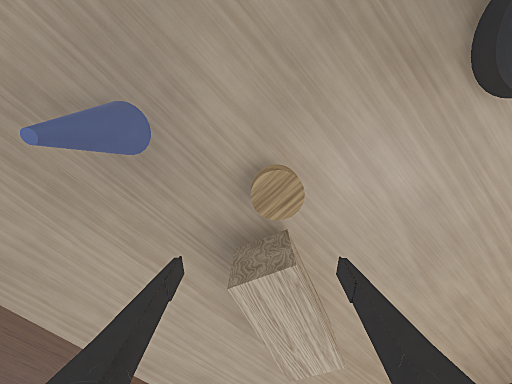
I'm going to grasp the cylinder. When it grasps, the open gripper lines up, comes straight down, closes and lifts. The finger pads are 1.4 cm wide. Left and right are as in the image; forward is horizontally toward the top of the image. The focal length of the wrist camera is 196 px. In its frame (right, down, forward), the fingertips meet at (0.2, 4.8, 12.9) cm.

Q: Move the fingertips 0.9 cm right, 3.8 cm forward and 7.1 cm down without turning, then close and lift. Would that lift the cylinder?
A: Yes.

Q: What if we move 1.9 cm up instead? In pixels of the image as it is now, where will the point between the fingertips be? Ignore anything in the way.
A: (259, 289)

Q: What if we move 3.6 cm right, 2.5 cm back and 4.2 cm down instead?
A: (299, 255)
